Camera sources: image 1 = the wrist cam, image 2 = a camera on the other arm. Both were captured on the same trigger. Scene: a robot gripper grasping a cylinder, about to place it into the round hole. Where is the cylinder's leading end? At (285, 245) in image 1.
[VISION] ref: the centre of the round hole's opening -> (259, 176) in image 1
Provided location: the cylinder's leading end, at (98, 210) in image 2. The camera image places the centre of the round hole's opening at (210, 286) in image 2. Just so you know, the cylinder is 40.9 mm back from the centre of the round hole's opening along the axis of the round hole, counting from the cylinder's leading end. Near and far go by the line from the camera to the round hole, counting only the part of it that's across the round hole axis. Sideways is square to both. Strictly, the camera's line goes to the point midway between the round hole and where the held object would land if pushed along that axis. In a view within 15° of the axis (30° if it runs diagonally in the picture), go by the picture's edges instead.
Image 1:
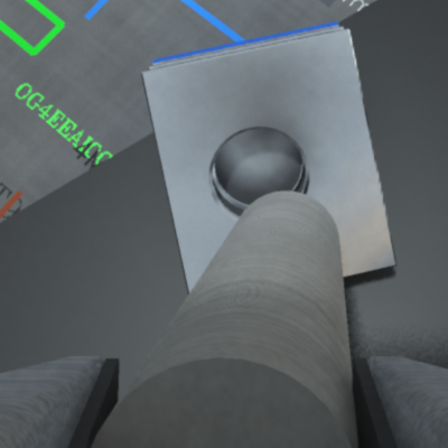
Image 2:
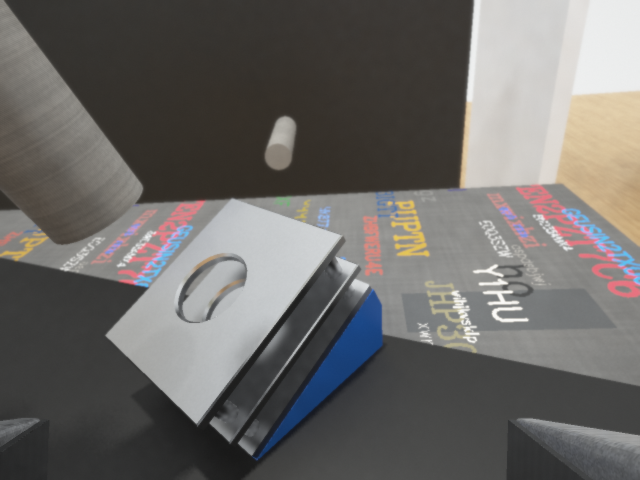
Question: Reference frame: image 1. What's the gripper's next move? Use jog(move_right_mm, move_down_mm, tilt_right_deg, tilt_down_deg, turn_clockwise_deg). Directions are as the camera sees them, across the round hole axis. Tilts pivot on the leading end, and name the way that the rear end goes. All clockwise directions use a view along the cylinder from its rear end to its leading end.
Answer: jog(-4.8, -5.0, 5, 6, 0)
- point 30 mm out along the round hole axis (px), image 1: (261, 207)
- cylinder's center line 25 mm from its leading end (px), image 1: (278, 273)
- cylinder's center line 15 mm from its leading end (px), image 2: (47, 152)
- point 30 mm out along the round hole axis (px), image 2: (142, 220)
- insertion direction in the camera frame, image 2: [0.36, 0.61, 0.71]
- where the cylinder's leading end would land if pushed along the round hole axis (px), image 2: (204, 305)
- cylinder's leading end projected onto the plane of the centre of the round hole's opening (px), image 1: (278, 196)
